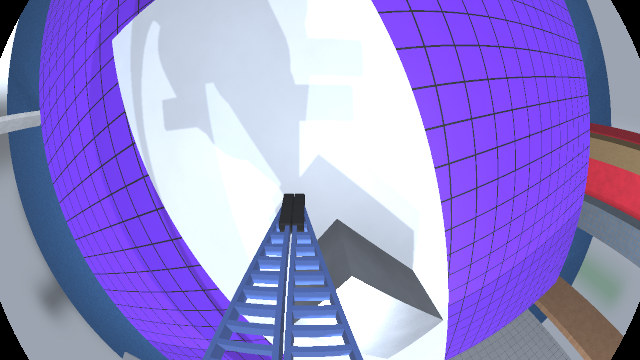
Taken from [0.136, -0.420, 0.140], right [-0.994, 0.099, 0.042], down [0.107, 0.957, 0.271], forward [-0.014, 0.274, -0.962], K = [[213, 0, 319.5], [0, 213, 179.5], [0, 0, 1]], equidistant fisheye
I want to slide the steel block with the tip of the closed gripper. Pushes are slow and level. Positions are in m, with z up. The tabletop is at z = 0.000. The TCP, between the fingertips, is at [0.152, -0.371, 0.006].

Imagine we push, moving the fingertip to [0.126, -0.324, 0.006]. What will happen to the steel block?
It slides along with almost no turn.
